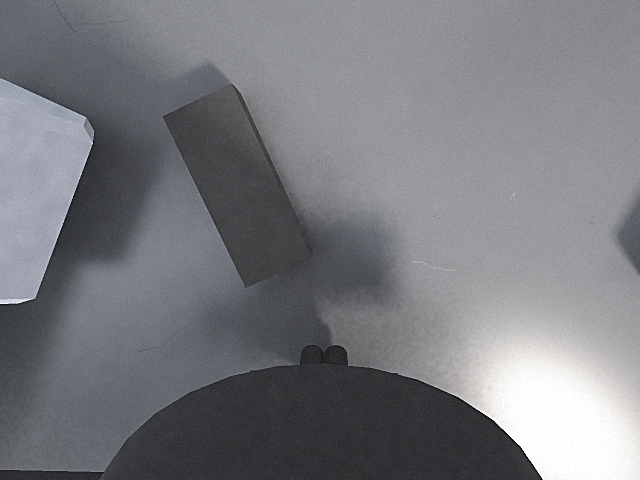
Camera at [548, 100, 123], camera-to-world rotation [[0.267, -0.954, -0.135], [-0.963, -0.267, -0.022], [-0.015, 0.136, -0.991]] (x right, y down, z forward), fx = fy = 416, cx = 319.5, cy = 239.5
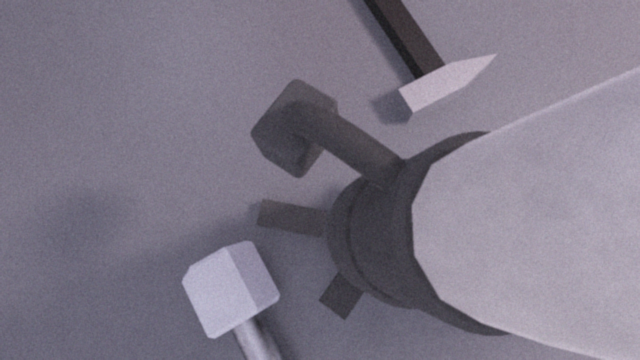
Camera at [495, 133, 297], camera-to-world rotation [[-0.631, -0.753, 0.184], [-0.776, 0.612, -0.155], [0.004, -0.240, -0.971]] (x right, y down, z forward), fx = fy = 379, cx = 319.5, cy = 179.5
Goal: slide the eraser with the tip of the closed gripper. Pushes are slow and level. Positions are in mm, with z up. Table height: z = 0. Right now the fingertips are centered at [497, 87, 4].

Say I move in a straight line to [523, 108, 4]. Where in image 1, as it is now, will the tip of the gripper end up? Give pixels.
[276, 259]

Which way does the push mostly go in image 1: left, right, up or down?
up

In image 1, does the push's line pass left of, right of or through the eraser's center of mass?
Through it

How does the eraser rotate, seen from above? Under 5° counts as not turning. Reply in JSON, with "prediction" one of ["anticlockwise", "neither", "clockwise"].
{"prediction": "neither"}
